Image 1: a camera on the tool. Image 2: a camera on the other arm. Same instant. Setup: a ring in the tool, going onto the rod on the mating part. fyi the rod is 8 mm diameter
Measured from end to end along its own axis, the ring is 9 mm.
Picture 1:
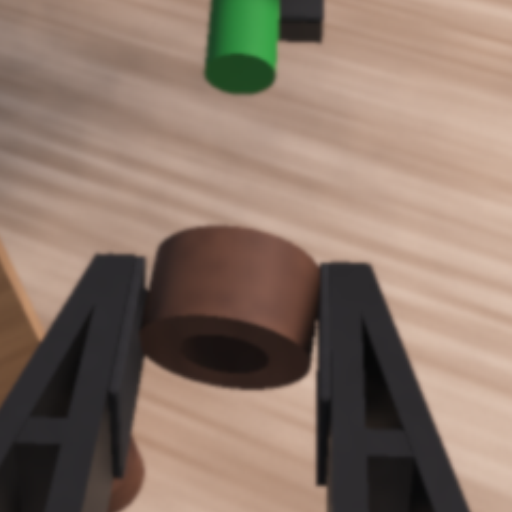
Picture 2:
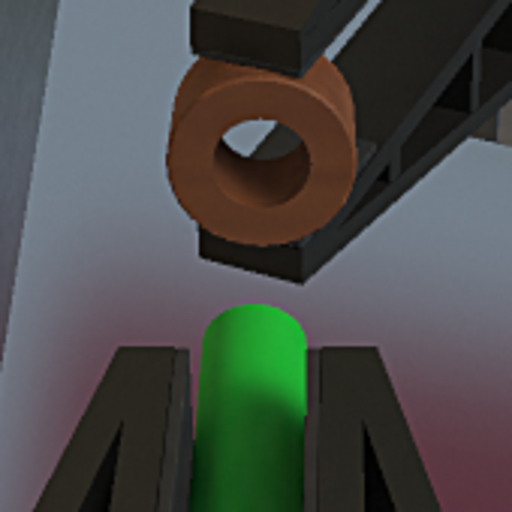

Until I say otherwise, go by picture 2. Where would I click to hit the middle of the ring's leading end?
(261, 164)

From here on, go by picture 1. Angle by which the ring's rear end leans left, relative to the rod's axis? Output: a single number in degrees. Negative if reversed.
6

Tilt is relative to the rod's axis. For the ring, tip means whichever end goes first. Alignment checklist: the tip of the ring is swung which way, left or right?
right

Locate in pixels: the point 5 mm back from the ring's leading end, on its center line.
(231, 311)

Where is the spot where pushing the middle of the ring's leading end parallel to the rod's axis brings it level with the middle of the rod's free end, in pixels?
(251, 75)

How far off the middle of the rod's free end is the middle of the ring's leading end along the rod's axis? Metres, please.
0.0233 m

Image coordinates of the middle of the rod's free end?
(240, 74)

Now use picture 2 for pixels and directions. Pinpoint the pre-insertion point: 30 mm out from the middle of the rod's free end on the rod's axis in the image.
(263, 135)

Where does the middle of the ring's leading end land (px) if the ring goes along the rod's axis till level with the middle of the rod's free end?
(253, 332)

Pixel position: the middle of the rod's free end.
(254, 346)

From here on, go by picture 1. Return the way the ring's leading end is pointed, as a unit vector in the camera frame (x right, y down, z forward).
[0.13, -0.77, 0.62]

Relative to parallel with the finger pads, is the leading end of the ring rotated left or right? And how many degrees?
6° right

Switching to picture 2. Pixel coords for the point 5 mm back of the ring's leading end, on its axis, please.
(262, 138)

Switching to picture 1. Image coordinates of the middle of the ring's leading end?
(239, 265)

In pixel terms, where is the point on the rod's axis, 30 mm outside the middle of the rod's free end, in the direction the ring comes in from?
(222, 327)
